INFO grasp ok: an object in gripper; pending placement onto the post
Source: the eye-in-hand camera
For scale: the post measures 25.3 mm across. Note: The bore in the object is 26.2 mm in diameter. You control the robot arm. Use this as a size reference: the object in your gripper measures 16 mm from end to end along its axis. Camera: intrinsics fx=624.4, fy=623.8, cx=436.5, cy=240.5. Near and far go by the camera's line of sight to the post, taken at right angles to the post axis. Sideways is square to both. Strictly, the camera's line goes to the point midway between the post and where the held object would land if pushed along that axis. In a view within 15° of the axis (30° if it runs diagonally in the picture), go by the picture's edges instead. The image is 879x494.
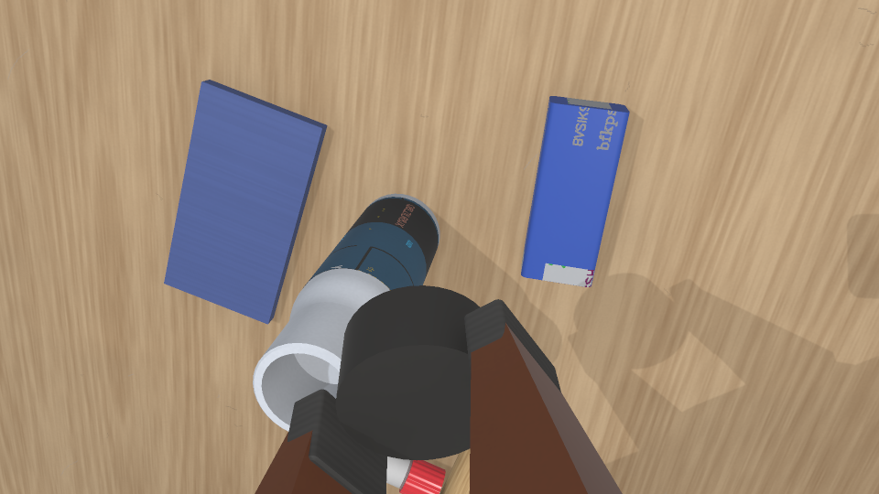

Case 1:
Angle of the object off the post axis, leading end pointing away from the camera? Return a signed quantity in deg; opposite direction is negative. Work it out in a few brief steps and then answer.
Leading end at (419, 344)
10 mm back along its center line: (420, 381)
If it were straight, that would be at (410, 372)
The difference has a component of 5.2 px away from the camera
At about 4.51 px/mm, that's 5.2 / 4.51 = 1.2 mm
Its rear end leans asin(1.2 / 10) = 7° that way, so its leading end points toward the camera
Answer: -7
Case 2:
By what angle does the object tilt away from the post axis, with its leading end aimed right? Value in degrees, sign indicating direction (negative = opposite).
-15
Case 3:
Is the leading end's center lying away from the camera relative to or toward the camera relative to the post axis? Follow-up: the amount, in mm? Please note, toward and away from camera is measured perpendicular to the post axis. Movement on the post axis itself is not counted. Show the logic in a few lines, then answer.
Leading end at (419, 344), post at (306, 393)
Gap along the axis ≈ 4.2 mm
Pushed straight on, it lands at (423, 333)
Its miss has a component of 104.4 px toward the camera
Scale that way ≈ 3.87 px/mm
Offset = 104.4 / 3.87 = 27.0 mm
Answer: toward, 27.0 mm
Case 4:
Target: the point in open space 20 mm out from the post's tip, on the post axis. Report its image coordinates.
(270, 455)
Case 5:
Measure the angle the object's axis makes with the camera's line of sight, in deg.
43 degrees
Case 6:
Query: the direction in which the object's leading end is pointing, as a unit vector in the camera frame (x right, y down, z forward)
[-0.03, -0.56, 0.83]
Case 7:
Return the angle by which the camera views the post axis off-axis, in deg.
41 degrees
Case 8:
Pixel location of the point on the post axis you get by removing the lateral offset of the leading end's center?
(299, 405)
